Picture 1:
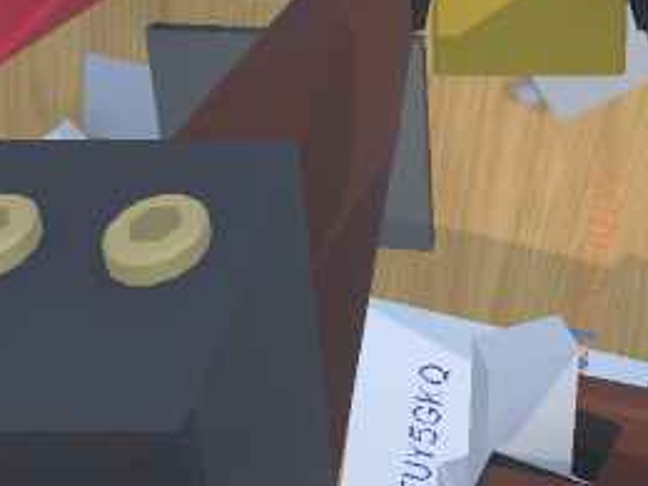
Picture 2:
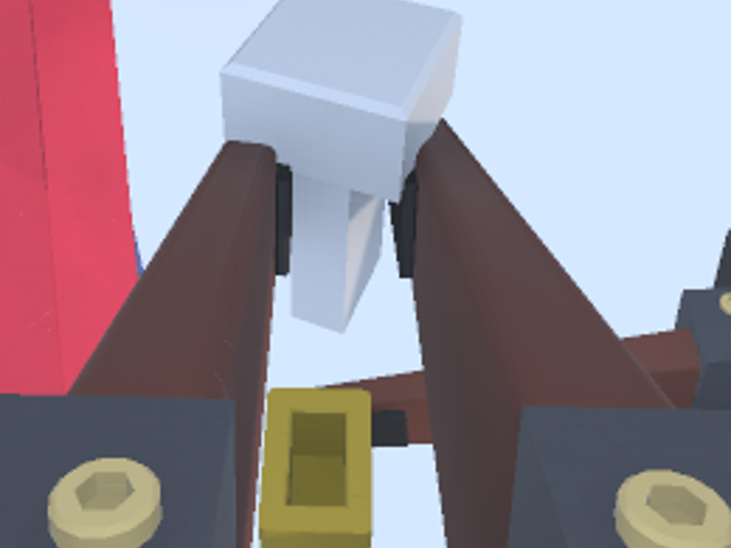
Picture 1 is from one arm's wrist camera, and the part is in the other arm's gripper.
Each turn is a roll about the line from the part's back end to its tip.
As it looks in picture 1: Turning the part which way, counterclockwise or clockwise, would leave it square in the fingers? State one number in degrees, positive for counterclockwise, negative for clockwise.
-22
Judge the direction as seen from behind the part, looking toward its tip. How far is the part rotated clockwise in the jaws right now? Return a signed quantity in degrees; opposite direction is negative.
22
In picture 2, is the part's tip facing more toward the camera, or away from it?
away
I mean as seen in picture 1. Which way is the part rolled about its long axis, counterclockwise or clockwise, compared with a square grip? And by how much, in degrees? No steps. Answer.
22° counterclockwise
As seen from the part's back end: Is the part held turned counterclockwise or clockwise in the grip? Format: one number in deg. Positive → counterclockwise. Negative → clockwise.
-22
